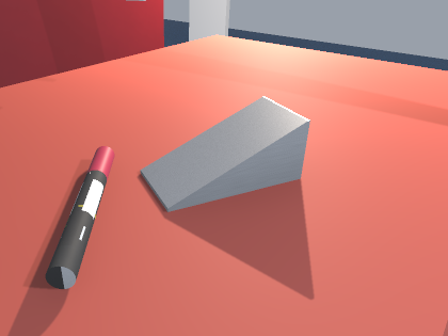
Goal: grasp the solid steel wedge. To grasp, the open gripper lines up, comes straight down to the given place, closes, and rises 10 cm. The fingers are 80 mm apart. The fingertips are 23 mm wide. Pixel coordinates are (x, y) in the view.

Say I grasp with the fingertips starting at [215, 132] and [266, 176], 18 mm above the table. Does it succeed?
Yes.
